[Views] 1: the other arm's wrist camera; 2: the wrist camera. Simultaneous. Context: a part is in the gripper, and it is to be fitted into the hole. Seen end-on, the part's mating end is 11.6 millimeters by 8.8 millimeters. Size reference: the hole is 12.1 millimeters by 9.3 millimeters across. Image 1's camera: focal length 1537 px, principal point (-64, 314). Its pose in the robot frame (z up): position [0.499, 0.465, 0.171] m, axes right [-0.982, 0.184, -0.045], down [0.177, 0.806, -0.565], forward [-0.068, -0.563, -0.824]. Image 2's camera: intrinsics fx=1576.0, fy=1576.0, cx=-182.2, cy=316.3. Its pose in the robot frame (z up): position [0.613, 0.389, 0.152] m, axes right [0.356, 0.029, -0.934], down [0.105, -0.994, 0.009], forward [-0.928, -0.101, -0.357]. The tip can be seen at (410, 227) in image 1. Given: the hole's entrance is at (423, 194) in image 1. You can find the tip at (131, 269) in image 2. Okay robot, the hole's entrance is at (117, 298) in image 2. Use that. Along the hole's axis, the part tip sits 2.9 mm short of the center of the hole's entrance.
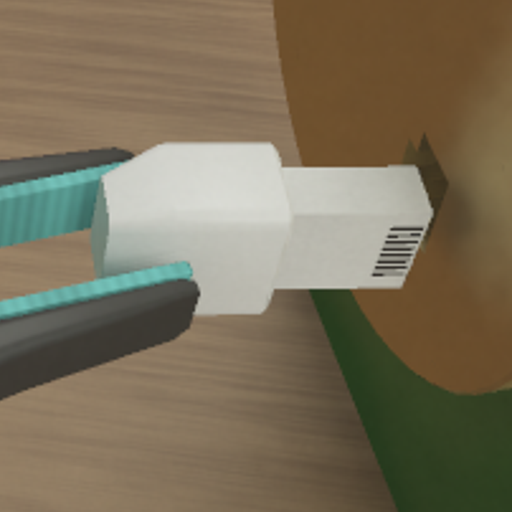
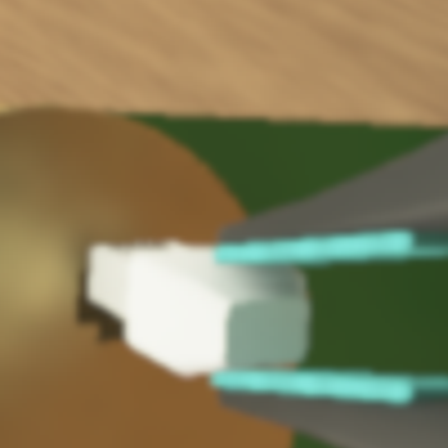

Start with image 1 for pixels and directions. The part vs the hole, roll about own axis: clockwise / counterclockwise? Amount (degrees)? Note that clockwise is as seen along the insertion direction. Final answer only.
4° counterclockwise
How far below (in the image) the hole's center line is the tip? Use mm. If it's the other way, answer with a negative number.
3.2
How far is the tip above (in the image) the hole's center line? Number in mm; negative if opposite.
-3.2
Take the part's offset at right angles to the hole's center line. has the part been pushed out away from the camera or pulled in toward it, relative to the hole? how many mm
pulled in toward the camera, 2.2 mm
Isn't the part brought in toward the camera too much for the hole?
Yes
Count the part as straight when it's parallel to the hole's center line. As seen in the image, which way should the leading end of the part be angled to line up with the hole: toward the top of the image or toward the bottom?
top
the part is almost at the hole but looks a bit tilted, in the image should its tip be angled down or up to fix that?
its tip should be angled up.
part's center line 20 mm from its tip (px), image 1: (222, 230)
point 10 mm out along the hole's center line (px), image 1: (333, 210)
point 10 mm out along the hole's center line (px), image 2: (159, 305)
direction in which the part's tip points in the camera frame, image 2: [-0.26, -0.24, 0.93]
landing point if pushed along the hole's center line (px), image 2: (119, 268)
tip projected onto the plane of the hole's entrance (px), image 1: (436, 223)
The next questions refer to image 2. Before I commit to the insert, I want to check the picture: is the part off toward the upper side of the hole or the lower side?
It's off toward the upper side in the picture.
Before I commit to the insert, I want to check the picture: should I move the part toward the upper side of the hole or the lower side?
Move it toward the lower side in the picture.
